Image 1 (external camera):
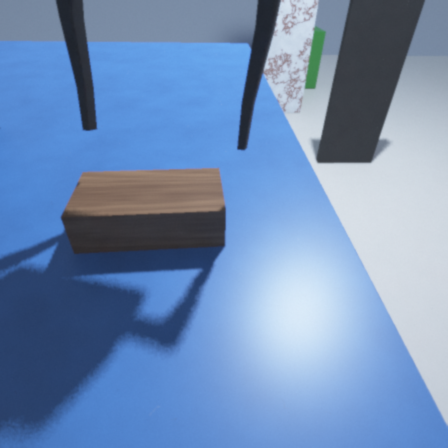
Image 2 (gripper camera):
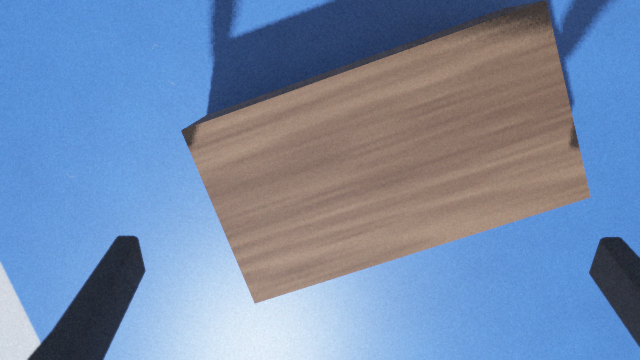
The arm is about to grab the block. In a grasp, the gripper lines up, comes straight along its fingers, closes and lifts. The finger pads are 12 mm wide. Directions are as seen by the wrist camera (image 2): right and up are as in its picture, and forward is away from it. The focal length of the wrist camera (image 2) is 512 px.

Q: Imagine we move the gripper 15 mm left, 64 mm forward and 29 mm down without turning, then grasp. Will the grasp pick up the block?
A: No

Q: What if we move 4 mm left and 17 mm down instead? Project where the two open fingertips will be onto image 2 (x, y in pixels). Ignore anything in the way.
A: (127, 323) and (579, 325)

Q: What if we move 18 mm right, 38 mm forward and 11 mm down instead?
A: (240, 273) and (588, 274)

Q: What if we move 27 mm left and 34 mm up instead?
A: (31, 117) and (482, 117)

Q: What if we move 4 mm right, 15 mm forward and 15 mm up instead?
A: (176, 191) and (581, 192)

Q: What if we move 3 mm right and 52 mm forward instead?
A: (202, 232) and (521, 233)

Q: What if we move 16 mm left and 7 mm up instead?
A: (75, 225) and (527, 226)

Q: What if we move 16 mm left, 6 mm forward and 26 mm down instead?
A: (89, 351) and (519, 354)
